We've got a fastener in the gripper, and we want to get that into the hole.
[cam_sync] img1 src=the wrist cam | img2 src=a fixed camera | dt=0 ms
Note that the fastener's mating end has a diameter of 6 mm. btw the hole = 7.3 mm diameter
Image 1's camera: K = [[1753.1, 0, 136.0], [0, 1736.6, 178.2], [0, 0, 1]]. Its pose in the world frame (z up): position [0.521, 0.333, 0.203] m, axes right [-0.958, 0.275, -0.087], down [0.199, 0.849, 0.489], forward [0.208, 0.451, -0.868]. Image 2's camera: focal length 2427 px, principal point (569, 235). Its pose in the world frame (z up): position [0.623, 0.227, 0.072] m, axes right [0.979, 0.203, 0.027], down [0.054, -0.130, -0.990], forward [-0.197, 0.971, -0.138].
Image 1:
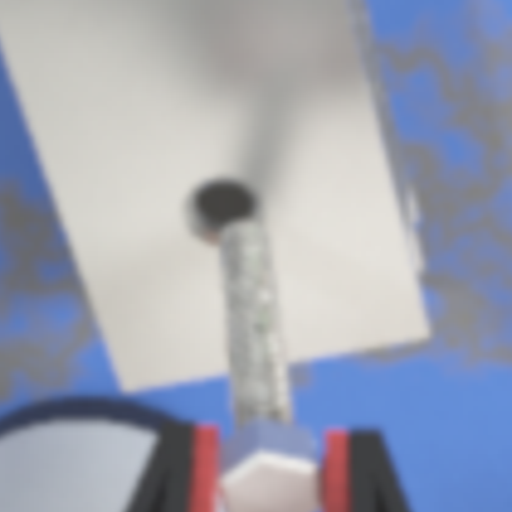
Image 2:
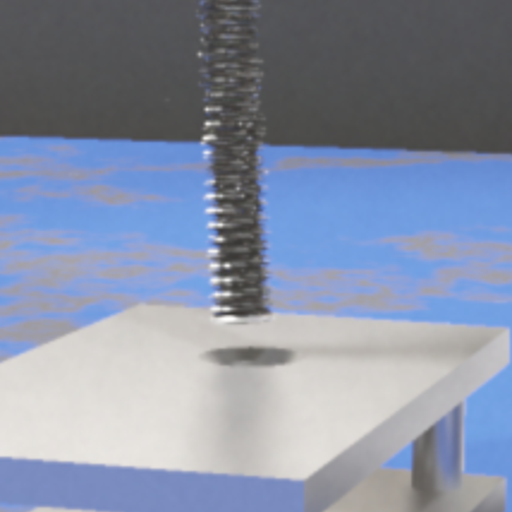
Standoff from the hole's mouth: 2.6 mm
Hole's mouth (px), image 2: (251, 356)
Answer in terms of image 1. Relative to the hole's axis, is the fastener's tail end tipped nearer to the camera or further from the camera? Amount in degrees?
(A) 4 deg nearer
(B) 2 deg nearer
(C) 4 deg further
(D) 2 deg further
D
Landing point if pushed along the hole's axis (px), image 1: (245, 229)
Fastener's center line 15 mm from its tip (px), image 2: (234, 154)
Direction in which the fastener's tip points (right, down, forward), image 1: [-0.01, -0.52, 0.85]
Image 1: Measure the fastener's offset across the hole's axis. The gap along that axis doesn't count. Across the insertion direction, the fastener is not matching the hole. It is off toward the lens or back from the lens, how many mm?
Back from the lens, 2.1 mm.
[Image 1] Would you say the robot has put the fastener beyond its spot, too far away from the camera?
Yes
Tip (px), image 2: (243, 321)
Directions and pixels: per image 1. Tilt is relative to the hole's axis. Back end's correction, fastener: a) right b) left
b
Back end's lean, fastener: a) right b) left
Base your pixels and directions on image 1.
a
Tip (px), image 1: (244, 241)
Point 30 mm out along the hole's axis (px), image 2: (254, 17)
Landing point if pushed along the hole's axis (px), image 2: (242, 349)
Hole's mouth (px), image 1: (223, 212)
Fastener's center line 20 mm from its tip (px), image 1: (255, 346)
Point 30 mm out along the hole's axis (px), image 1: (210, 363)
